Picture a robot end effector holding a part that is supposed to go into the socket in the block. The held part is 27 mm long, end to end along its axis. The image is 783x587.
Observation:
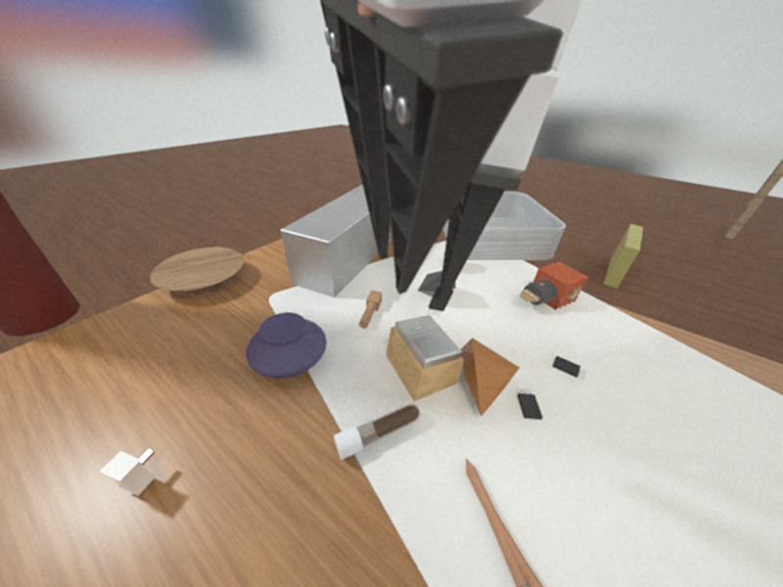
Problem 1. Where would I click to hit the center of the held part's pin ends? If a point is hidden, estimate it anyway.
(433, 314)
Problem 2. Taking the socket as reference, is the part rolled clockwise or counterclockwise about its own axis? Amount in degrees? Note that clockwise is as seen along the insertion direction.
Can't tell exactly from this view: somewhere between 41° clockwise and 13° clockwise. I'd look again from closer, or from another side.
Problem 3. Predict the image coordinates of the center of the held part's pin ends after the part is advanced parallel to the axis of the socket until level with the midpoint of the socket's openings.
(430, 324)
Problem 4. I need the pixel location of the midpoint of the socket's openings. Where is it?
(418, 328)
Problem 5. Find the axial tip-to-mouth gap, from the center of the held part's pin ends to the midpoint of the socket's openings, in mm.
9.9 mm
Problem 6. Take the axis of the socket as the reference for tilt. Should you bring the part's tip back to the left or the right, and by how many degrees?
The right, 9°
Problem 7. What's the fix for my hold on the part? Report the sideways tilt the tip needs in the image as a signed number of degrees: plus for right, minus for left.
9°
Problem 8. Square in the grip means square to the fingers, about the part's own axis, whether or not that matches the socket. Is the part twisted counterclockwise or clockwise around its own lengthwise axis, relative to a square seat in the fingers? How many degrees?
Hard to tell from this view: somewhere between 0° and 28° counterclockwise. A closer look or another angle would help.
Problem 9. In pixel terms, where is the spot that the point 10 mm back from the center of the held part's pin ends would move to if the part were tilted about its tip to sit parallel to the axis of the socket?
(435, 305)
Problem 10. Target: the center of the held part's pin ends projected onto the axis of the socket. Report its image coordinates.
(420, 319)
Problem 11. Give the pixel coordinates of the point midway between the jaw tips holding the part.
(442, 295)
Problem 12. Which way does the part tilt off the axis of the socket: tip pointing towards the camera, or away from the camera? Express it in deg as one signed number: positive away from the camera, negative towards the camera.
-3
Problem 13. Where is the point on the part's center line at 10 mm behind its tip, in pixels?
(437, 305)
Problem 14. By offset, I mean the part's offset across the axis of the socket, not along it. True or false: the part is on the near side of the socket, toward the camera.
False
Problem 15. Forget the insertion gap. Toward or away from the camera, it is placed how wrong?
Too far away from the camera
